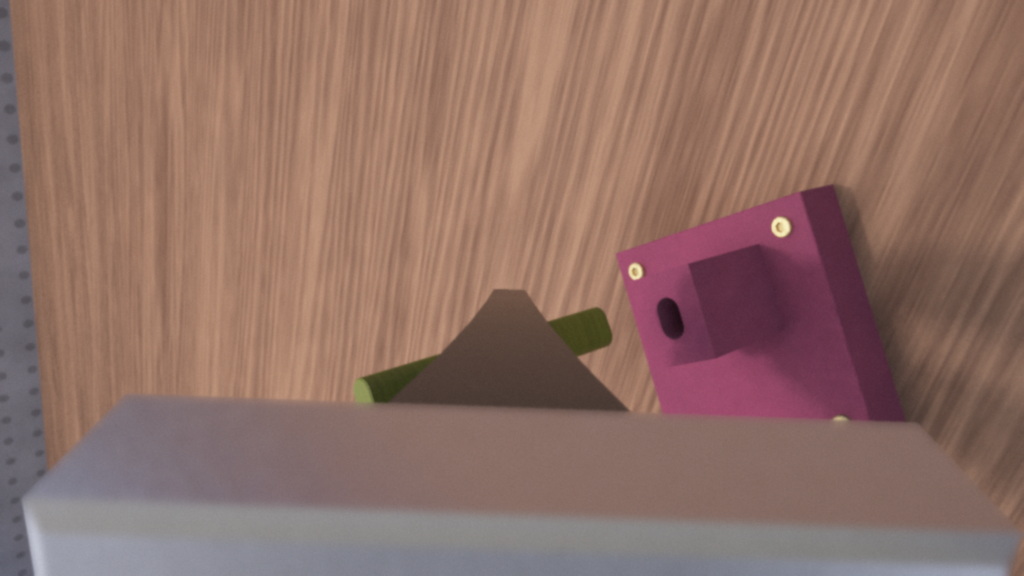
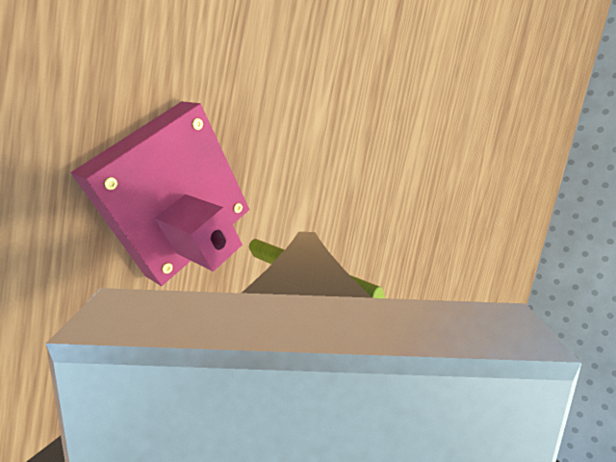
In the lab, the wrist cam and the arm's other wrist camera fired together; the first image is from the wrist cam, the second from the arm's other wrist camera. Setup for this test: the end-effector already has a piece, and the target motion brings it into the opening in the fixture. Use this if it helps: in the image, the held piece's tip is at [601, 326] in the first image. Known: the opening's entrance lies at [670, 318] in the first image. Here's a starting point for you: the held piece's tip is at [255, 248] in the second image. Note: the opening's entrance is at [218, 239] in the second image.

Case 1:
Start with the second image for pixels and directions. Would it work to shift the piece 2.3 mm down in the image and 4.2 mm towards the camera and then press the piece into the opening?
Not yet. Roll the piece 3 degrees clockwise, as seen from its rear end. Then make that move, and guide it straight in.
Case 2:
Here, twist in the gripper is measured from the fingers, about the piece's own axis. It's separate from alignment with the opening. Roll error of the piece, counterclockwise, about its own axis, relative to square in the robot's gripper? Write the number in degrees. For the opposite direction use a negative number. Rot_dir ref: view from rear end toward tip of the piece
30
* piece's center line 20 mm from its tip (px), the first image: [521, 352]
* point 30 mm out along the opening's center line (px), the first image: [559, 356]
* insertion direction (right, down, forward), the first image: [0.73, -0.19, 0.65]
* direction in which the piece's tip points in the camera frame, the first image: [0.73, -0.19, 0.65]
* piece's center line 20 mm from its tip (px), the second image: [297, 265]
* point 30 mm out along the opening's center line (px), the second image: [276, 264]
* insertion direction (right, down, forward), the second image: [-0.73, -0.24, 0.64]
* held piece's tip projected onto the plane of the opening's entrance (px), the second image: [229, 237]
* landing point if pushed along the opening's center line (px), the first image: [650, 310]
